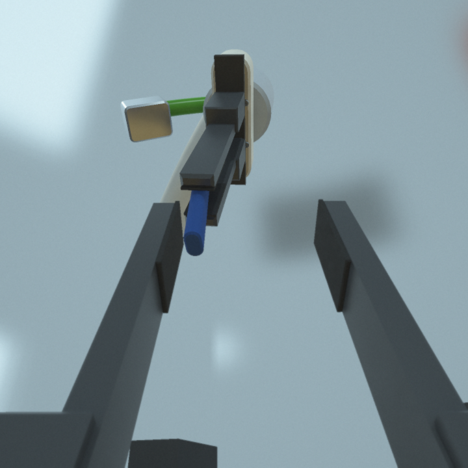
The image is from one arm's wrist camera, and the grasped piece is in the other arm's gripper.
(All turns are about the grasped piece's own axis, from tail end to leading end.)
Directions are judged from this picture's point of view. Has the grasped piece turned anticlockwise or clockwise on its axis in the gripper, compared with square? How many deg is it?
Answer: 5° anticlockwise
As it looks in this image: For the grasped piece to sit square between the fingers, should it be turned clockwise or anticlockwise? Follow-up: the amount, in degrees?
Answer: 5° clockwise
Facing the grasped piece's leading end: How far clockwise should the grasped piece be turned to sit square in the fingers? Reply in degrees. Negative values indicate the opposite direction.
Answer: 5
